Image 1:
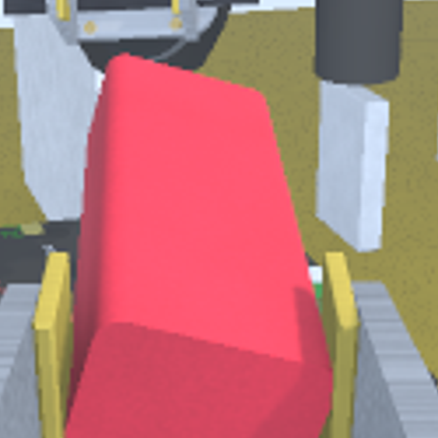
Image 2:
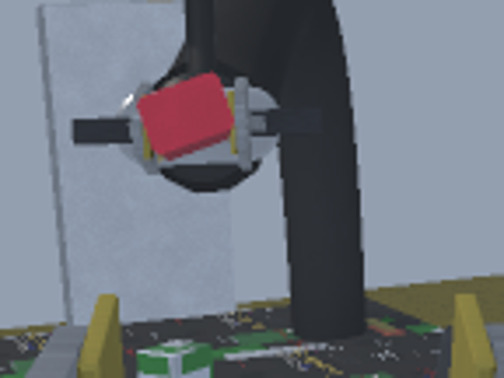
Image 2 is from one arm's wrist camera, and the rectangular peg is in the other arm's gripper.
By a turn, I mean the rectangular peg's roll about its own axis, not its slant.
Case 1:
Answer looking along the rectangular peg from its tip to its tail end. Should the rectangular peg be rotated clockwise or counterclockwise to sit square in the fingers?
clockwise

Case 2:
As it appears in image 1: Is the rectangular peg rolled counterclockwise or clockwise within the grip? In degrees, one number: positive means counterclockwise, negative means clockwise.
-17

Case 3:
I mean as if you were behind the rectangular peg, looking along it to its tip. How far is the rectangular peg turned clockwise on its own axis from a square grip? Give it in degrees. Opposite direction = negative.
17

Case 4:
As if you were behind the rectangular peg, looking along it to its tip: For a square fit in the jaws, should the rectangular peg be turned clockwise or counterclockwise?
counterclockwise
